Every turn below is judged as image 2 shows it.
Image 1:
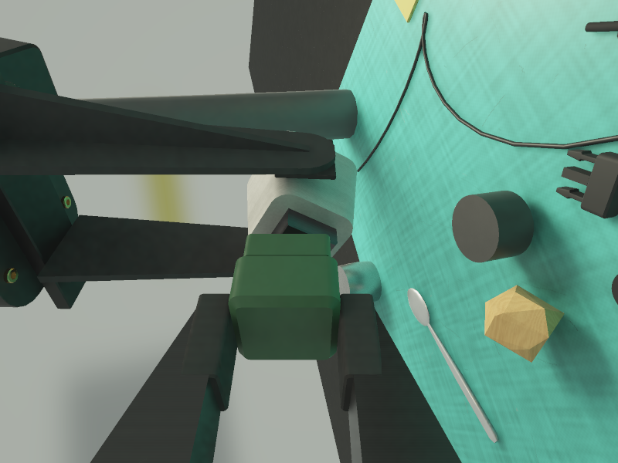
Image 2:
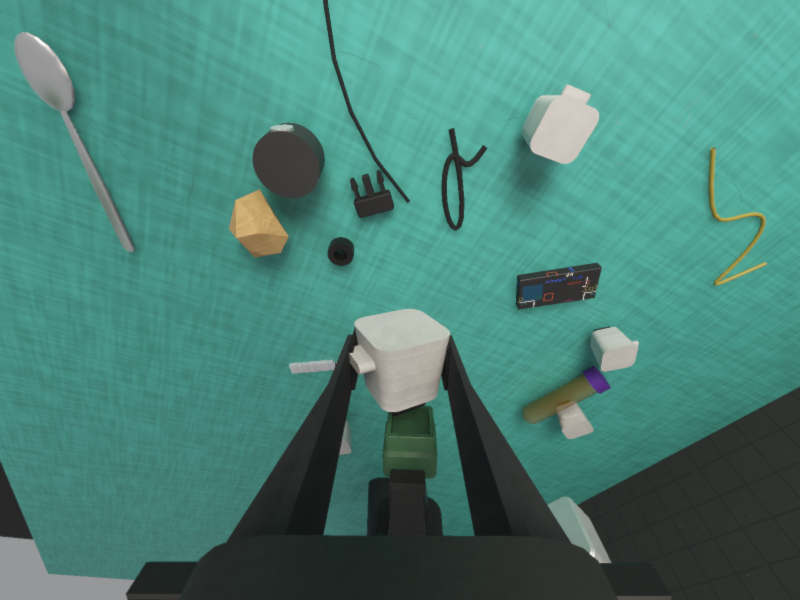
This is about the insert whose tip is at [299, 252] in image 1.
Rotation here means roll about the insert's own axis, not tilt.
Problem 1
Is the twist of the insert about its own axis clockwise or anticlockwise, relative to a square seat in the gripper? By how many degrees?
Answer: Anticlockwise, 27°
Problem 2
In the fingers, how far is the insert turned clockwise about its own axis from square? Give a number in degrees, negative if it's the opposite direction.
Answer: -27
